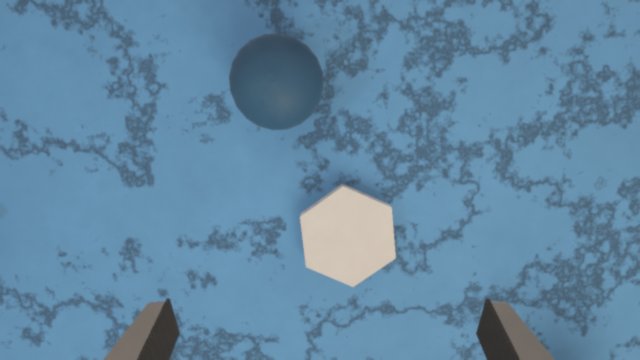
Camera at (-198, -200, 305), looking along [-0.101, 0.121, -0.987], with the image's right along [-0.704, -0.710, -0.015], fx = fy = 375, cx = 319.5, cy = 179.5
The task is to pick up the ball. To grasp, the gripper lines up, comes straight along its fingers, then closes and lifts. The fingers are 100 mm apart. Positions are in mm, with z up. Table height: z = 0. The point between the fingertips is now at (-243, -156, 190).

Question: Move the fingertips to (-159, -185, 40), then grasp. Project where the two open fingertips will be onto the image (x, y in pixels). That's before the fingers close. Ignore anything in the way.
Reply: (199, 95) and (343, 94)

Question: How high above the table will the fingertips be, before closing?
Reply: 40 mm

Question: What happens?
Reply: It's held firmly, and lifts cleanly.
